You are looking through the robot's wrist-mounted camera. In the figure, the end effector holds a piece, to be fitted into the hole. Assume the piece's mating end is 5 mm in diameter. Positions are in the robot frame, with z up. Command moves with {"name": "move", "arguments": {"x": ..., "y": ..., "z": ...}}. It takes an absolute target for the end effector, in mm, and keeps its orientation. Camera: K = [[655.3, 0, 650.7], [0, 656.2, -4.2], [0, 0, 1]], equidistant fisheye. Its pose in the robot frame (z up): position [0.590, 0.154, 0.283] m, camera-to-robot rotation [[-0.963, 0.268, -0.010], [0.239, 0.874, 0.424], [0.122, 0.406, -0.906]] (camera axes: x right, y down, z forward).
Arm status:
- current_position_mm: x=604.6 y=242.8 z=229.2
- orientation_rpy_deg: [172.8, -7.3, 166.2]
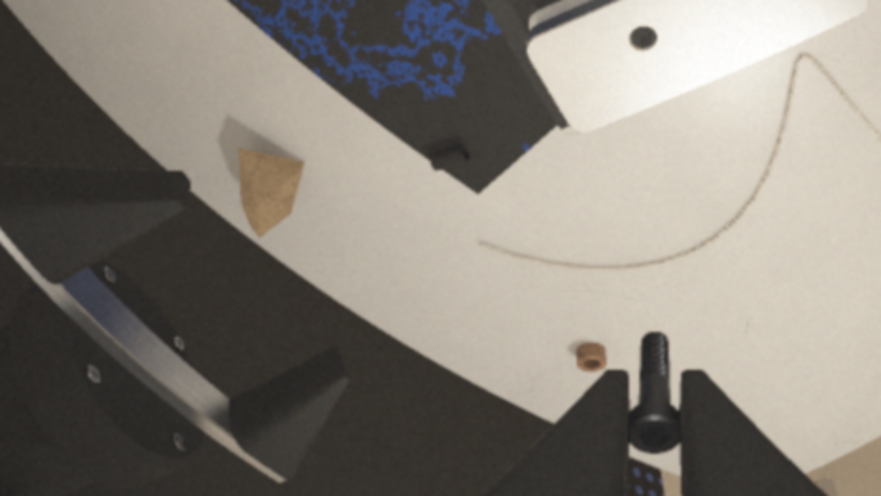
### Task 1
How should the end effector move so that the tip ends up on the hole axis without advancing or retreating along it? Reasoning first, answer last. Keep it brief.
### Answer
Now at x=604.6 y=242.8 z=229.2
Move by x=-10.9 y=-15.2 z=0.0
x: 604.6 - 10.9 = 593.7
y: 242.8 - 15.2 = 227.6
z: 229.2 + 0.0 = 229.2
Final answer: {"name": "move", "arguments": {"x": 593.7, "y": 227.6, "z": 229.2}}
